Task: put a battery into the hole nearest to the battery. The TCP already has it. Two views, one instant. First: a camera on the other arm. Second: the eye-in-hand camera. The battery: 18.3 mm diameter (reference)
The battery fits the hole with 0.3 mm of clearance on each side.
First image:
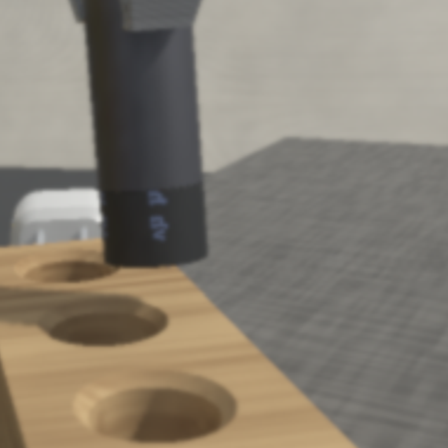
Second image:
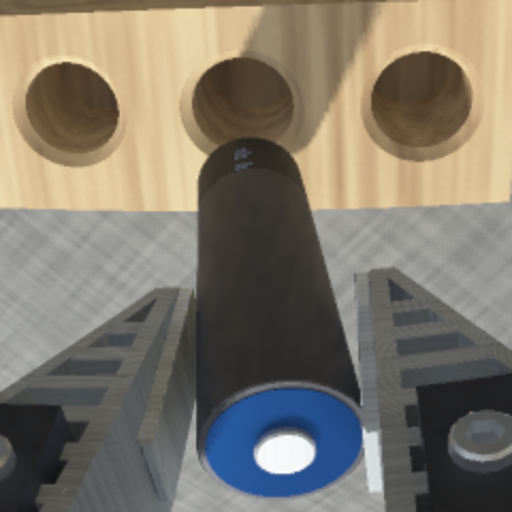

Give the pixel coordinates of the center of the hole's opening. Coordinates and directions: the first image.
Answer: [102, 320]

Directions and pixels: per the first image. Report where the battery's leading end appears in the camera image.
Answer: [156, 259]

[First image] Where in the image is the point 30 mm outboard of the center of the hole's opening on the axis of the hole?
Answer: [96, 152]

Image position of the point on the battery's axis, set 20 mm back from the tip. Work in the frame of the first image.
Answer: [147, 145]

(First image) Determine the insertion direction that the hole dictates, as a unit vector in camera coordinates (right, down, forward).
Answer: [0.06, 0.96, 0.27]

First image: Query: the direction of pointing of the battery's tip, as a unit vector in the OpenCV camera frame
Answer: [0.10, 0.99, 0.14]

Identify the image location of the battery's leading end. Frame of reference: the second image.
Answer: [249, 184]

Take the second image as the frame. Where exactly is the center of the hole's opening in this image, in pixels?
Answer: [241, 110]

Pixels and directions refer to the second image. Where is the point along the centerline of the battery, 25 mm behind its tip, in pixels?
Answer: [259, 257]

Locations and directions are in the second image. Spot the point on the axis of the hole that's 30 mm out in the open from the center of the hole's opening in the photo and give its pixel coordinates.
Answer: [222, 184]

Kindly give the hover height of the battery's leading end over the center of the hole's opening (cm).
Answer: 1.0

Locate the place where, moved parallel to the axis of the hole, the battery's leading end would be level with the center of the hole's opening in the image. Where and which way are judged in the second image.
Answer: [254, 160]

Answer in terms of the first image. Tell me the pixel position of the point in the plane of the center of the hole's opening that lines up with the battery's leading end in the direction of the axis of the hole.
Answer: [157, 311]

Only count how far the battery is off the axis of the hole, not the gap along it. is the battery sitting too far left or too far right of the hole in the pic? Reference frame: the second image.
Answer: too far right

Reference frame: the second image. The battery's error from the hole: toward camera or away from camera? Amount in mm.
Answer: Away from camera, 10 mm.

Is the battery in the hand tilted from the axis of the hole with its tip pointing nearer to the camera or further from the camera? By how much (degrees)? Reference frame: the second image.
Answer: 3.0° further

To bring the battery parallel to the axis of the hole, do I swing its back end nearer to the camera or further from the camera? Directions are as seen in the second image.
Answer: further

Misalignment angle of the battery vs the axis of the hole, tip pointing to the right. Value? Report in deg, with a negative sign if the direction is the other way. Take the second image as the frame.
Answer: -7.5

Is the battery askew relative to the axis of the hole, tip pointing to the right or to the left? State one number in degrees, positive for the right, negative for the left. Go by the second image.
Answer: -7.5

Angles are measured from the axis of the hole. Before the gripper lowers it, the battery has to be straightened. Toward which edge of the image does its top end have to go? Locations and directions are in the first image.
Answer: Right
